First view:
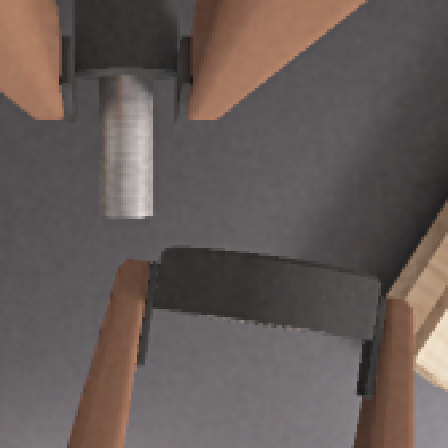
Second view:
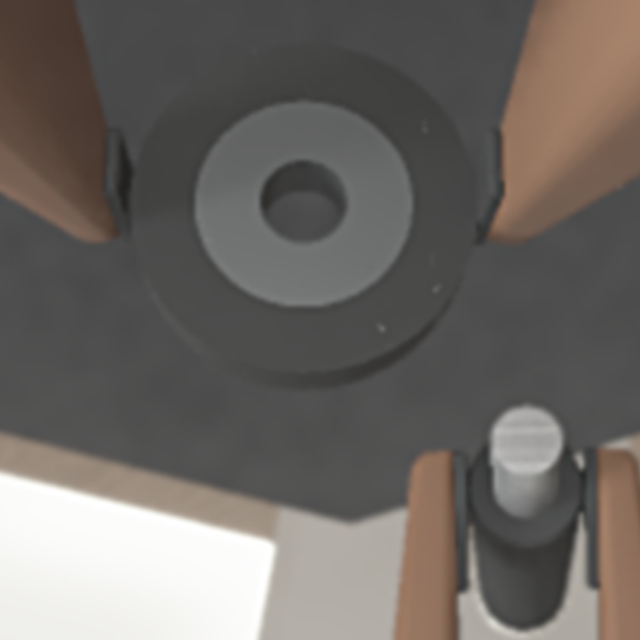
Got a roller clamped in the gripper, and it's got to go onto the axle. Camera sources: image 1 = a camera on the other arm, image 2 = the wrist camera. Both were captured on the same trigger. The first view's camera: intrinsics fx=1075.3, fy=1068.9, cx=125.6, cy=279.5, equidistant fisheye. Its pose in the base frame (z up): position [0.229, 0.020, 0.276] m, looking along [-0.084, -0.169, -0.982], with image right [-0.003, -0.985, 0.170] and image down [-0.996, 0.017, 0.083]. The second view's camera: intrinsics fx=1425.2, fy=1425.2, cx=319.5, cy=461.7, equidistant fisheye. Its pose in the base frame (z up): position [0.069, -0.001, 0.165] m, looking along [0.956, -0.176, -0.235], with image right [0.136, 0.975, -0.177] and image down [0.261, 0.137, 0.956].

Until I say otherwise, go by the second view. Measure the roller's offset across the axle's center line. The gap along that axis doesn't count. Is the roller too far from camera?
Yes
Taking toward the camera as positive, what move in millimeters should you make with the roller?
27 mm
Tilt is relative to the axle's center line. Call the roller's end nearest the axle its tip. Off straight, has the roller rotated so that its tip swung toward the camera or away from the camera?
Away from the camera
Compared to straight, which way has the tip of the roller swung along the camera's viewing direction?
Away from the camera
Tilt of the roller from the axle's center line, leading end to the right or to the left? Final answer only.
Left
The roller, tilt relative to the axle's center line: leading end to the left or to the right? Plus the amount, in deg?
7° left
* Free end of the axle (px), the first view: (126, 215)
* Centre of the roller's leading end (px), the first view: (271, 264)
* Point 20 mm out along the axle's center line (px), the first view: (126, 350)
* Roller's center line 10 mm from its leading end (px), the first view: (263, 322)
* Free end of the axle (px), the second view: (526, 440)
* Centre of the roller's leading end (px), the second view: (303, 230)
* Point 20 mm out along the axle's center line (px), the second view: (527, 382)
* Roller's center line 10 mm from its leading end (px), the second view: (303, 202)
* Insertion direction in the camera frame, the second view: [0.13, 0.28, 0.95]
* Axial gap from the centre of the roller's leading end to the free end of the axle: 9 mm
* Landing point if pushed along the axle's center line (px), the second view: (314, 262)
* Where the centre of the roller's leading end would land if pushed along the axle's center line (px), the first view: (271, 210)
